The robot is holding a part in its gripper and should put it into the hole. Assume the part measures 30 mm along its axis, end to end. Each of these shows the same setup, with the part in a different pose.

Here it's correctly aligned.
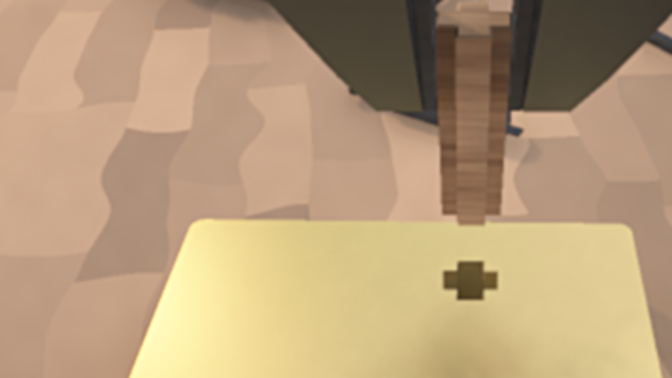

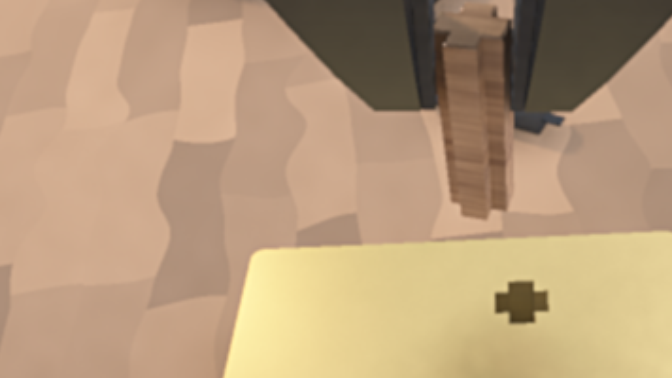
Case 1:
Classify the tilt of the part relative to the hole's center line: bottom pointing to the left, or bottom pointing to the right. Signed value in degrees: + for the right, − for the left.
0
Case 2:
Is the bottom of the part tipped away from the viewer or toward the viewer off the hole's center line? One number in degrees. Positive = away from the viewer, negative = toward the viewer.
0
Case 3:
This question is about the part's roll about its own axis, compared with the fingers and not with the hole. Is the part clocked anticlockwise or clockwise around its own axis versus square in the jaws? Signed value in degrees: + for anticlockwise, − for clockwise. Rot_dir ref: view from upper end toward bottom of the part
-16
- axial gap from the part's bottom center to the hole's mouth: 22.4 mm

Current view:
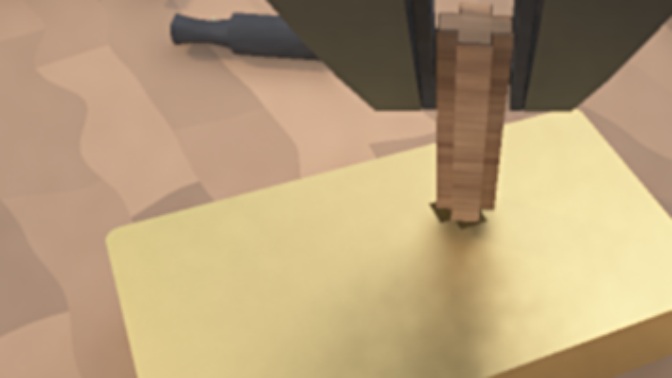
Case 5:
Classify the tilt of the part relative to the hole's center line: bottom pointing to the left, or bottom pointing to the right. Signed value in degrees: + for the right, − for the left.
0
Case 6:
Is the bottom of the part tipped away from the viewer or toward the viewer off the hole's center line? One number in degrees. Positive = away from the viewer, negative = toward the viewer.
0
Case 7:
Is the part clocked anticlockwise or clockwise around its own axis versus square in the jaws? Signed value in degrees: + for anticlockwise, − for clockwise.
-1
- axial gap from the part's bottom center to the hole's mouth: 2.1 mm

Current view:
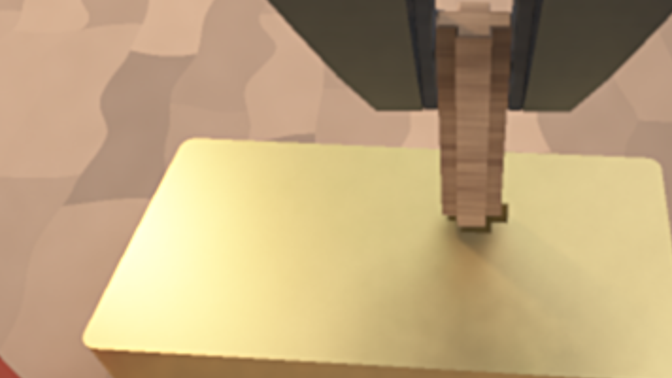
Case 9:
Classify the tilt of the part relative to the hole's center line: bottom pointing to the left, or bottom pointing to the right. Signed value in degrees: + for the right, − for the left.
0
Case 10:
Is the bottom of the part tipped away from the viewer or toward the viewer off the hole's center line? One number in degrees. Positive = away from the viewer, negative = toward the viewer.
-2
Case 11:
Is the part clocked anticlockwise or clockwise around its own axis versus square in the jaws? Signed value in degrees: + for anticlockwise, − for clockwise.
0
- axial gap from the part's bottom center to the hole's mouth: 2.0 mm

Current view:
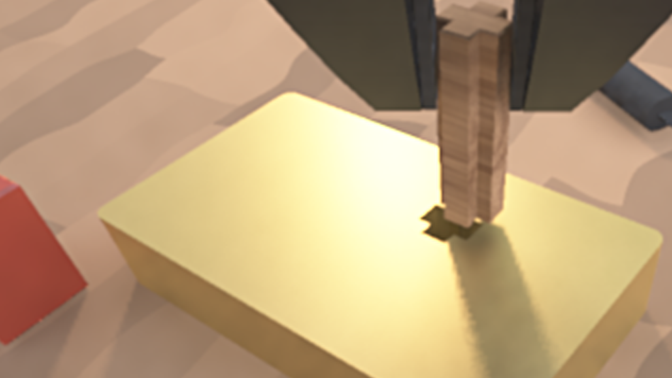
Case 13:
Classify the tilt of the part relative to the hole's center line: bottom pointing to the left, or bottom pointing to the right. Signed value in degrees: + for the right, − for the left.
-3
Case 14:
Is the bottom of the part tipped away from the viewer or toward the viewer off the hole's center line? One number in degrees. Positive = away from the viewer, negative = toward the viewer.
2
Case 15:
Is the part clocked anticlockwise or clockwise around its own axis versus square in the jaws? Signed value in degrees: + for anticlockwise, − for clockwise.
-31
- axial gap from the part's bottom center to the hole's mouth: 2.7 mm

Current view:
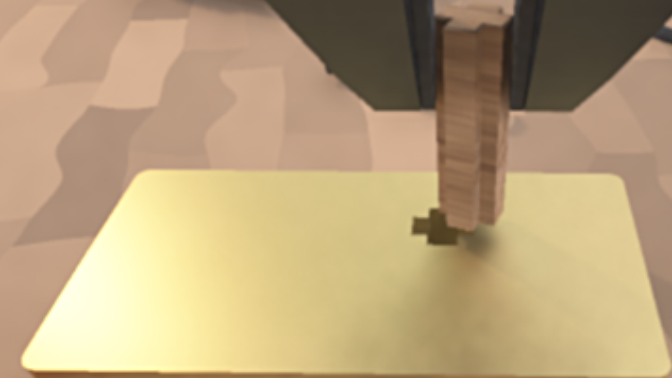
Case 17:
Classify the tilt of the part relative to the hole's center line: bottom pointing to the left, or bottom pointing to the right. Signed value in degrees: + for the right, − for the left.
0
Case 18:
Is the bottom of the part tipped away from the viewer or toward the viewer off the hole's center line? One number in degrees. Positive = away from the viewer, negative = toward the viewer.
0
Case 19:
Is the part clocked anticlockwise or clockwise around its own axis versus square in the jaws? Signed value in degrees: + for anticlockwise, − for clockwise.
-22
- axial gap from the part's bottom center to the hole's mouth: 2.2 mm
